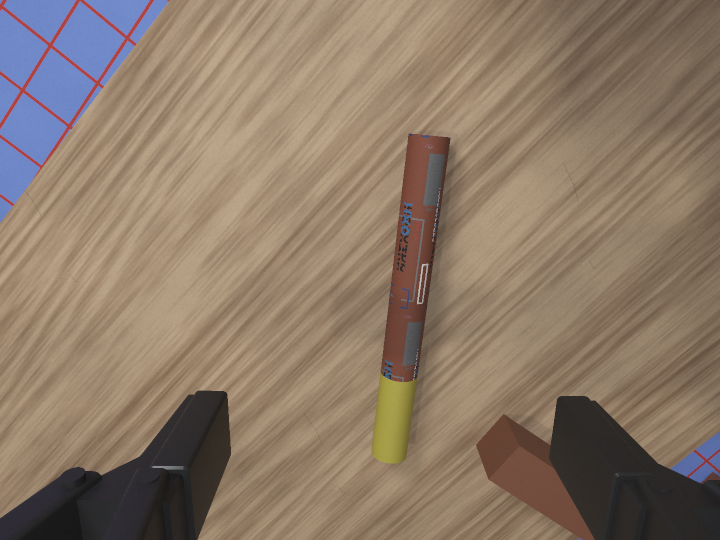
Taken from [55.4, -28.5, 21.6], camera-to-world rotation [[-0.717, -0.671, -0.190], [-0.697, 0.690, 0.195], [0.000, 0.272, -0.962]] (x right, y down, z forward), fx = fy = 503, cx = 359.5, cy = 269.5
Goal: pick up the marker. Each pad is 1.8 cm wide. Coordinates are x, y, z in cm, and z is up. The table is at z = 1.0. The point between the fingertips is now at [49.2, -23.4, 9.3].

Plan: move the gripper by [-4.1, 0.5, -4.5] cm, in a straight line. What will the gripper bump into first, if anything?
Nothing

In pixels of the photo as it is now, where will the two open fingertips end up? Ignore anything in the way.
[332, 430] and [567, 433]

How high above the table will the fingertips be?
3.8 cm

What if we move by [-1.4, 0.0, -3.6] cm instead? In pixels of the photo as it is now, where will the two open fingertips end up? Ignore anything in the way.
[286, 391] and [541, 395]

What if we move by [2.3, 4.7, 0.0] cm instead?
[62, 478] and [374, 483]

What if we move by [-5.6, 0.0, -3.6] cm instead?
[370, 461] and [614, 465]

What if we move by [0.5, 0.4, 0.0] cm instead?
[205, 422] and [527, 427]

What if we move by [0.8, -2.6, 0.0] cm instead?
[271, 343] and [610, 348]

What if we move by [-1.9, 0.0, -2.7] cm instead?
[293, 414] and [560, 418]

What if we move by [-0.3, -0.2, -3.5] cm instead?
[264, 369] and [524, 373]
